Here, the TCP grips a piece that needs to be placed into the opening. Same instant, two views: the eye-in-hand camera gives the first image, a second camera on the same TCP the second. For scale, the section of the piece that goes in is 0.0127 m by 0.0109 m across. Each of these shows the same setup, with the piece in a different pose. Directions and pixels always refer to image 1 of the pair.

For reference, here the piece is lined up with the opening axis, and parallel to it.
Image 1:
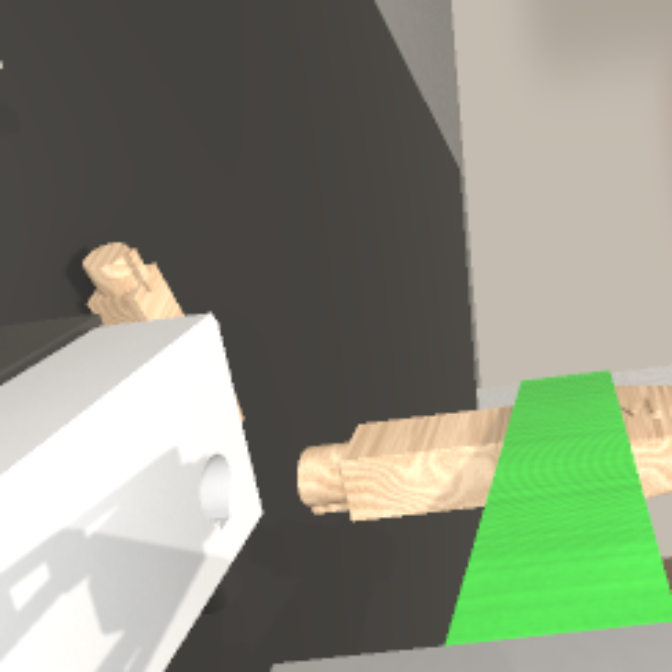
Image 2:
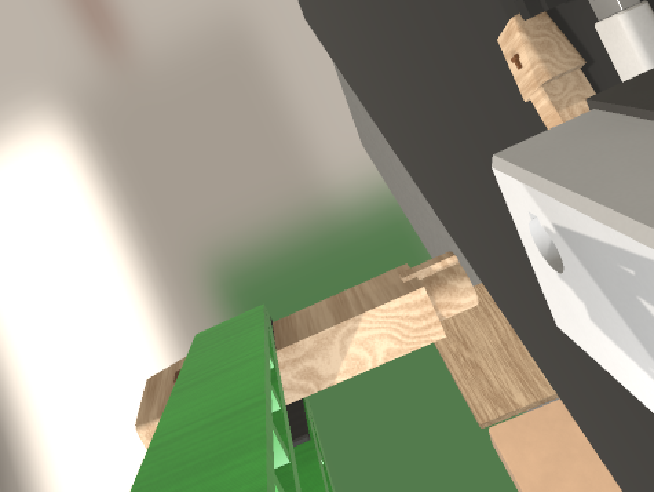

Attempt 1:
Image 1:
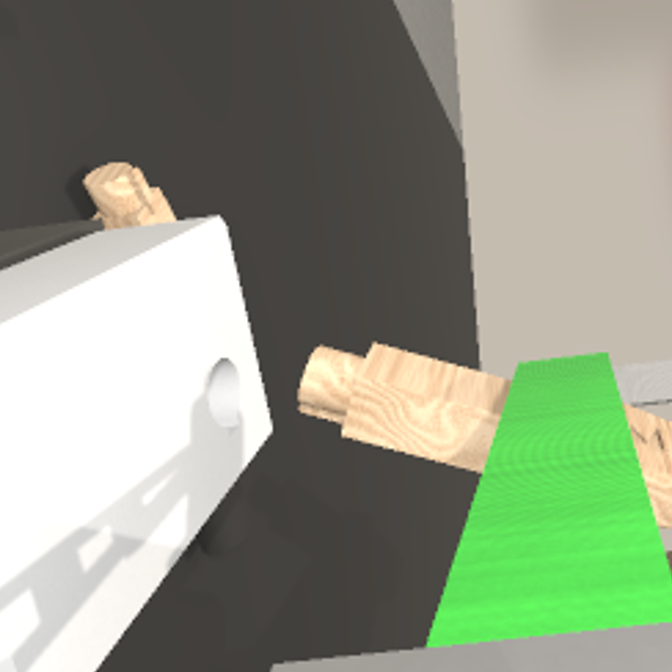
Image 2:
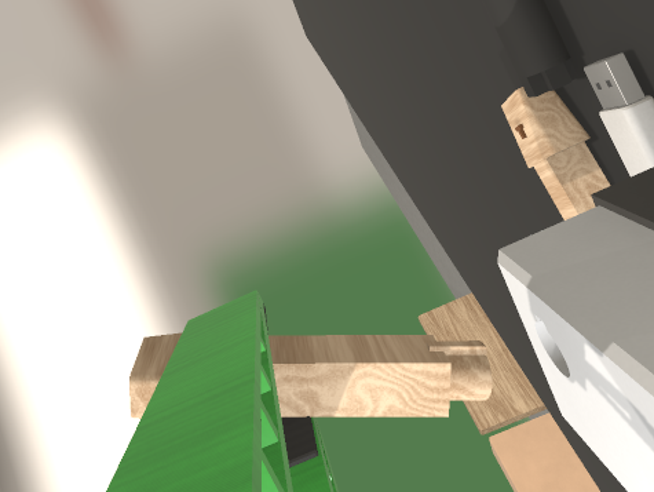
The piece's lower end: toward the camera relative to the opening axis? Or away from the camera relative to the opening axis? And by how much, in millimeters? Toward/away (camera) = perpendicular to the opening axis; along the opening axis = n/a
Away, 1.7 mm
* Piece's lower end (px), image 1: (308, 373)
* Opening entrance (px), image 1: (225, 392)

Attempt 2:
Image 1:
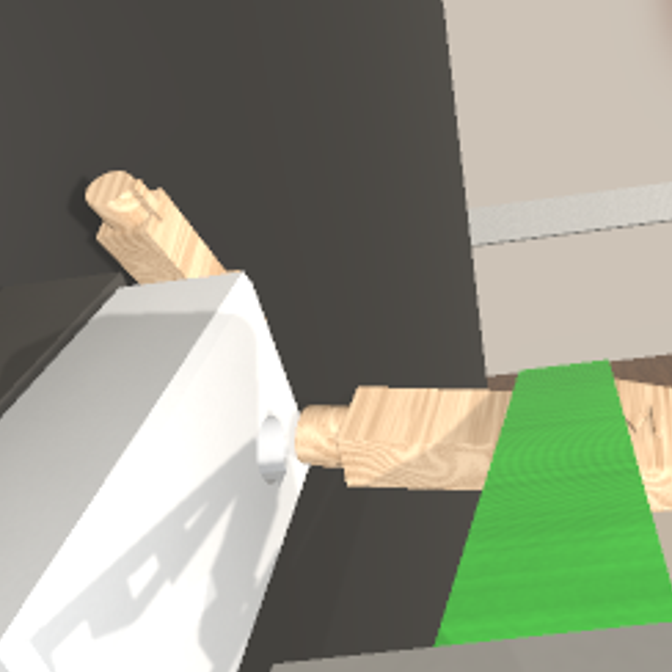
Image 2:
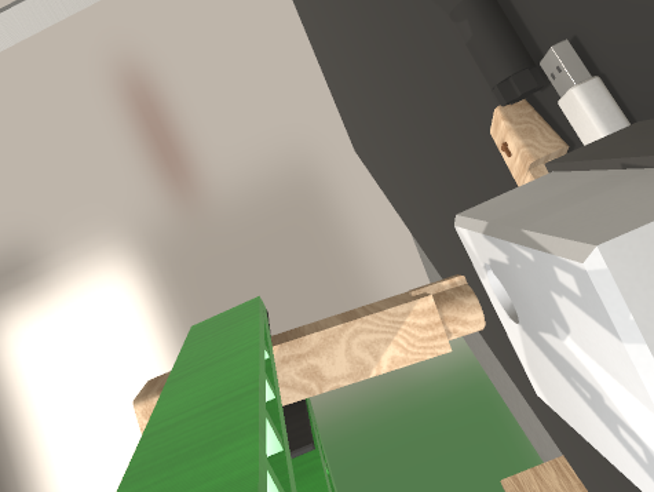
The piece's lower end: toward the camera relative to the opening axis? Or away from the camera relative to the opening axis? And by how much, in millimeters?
Away, 2.2 mm
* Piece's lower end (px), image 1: (305, 433)
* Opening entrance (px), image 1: (271, 448)

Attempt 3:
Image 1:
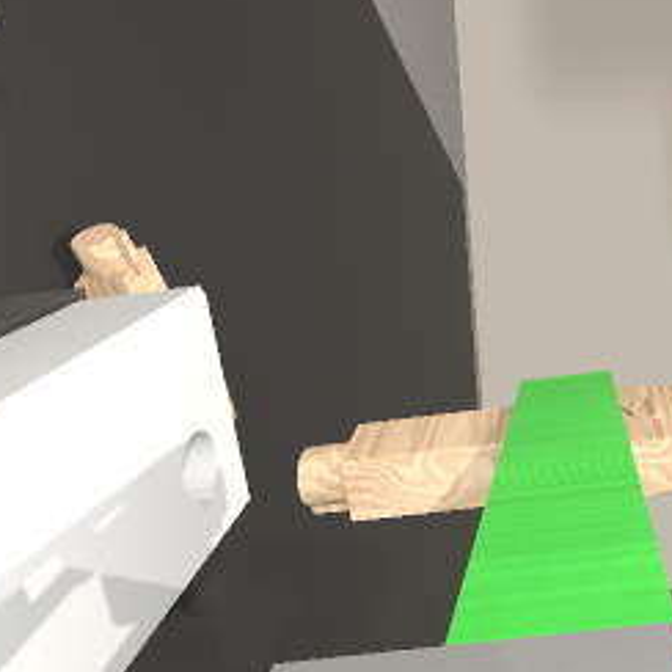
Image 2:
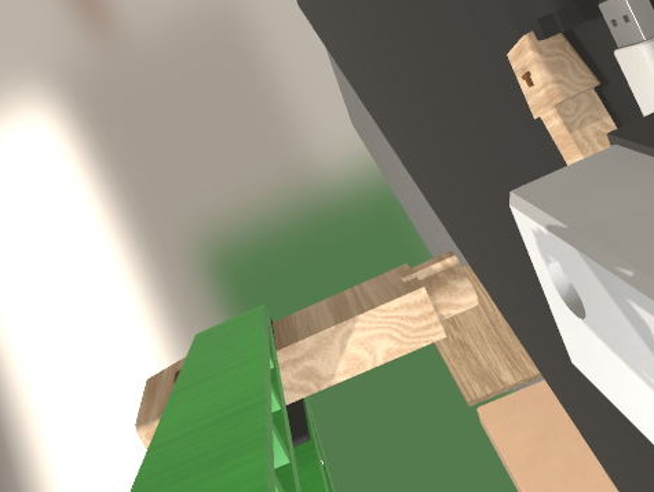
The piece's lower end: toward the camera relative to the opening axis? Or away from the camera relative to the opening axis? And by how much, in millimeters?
Away, 8.8 mm
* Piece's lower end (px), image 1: (308, 476)
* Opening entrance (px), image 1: (200, 465)

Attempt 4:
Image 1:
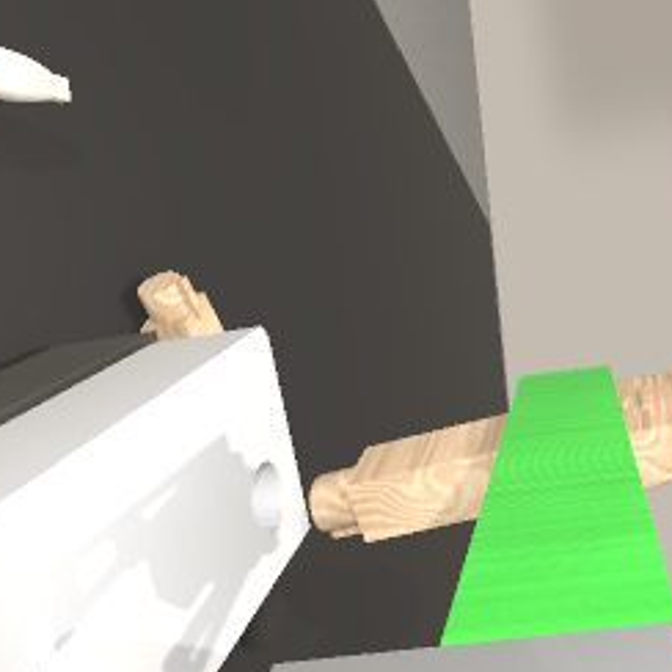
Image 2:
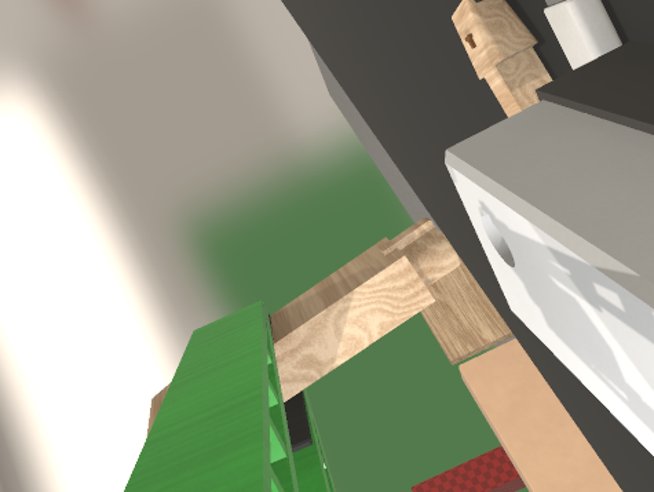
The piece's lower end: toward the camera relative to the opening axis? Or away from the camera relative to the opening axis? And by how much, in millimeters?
Away, 3.3 mm
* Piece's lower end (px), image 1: (323, 503)
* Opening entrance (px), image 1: (267, 494)

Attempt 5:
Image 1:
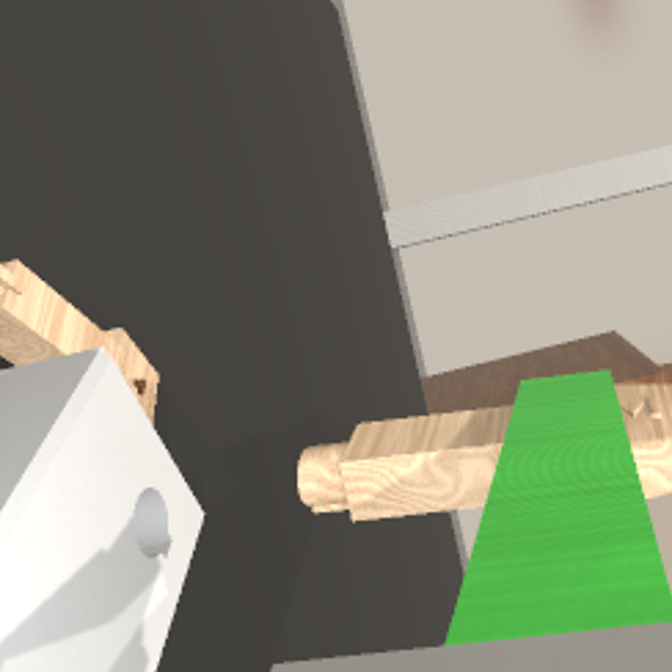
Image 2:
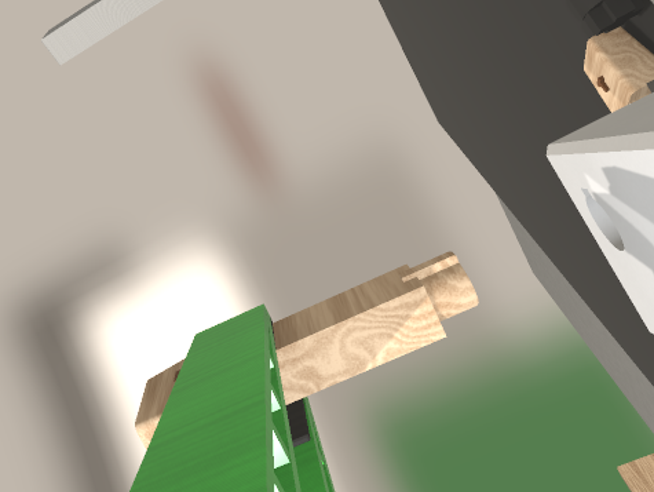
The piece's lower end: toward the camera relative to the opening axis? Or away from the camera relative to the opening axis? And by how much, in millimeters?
Away, 2.0 mm
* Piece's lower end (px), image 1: (308, 476)
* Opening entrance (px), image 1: (151, 522)
